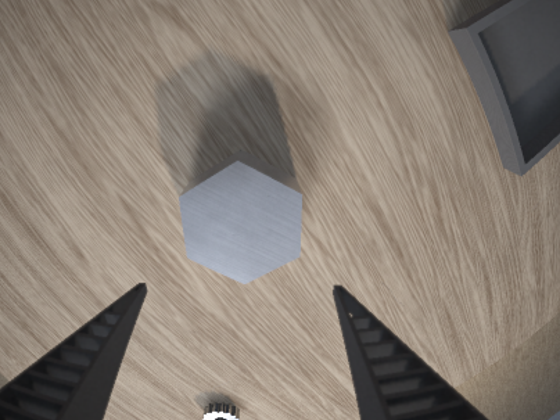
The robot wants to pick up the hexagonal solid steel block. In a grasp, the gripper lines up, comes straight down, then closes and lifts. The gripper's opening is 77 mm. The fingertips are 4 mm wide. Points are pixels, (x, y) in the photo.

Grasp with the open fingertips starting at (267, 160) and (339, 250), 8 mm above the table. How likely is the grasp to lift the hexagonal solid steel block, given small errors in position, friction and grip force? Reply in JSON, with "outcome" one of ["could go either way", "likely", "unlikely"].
{"outcome": "unlikely"}
